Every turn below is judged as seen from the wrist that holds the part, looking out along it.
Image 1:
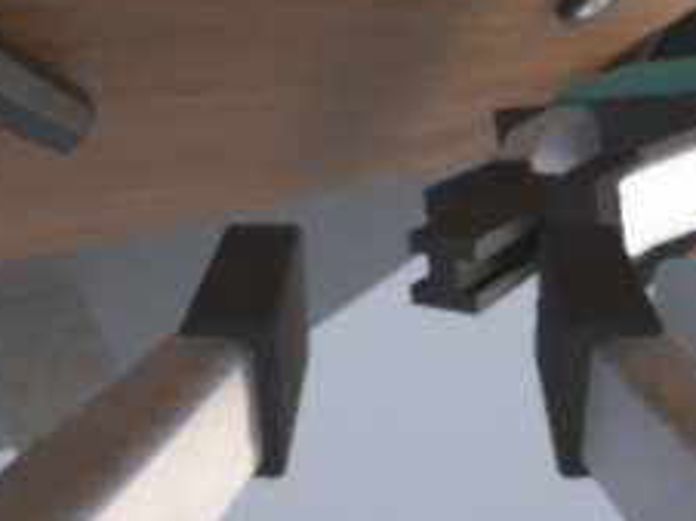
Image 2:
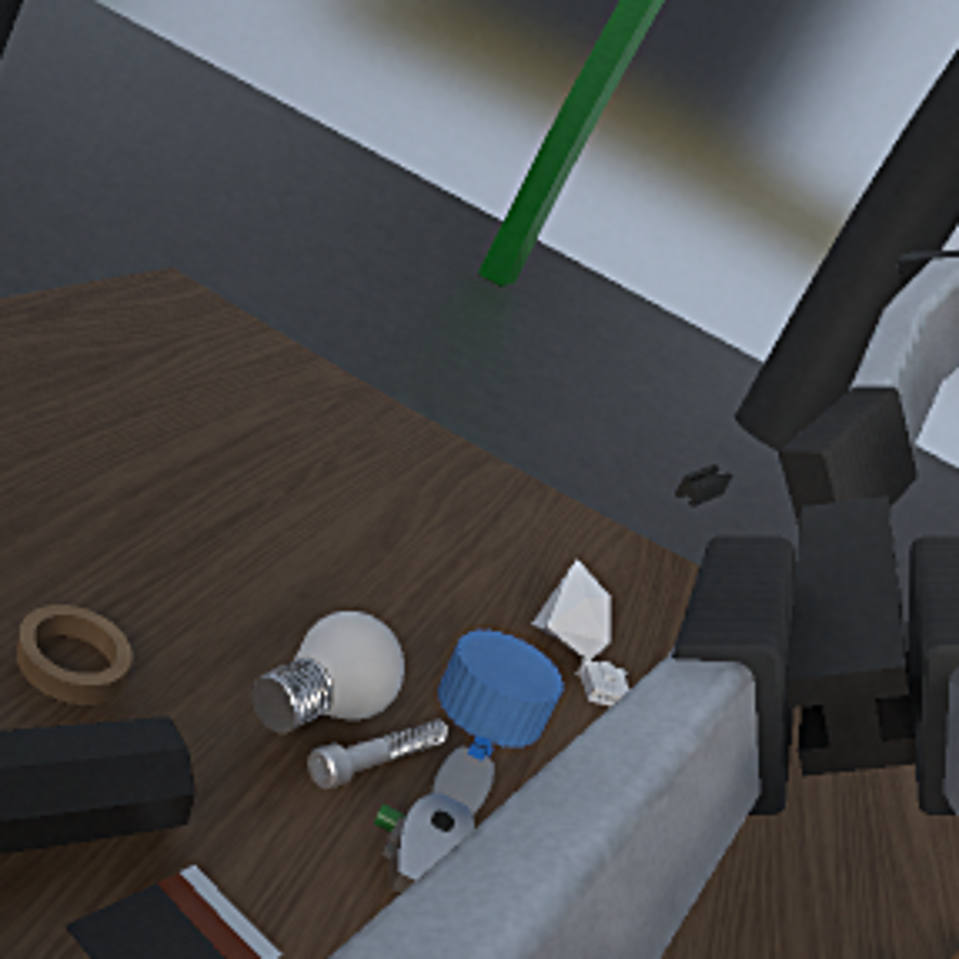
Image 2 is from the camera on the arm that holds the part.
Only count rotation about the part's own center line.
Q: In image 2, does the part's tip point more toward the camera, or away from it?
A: Away

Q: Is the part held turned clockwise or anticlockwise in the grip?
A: Anticlockwise

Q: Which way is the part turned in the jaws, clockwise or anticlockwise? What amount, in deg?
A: Anticlockwise, 8°
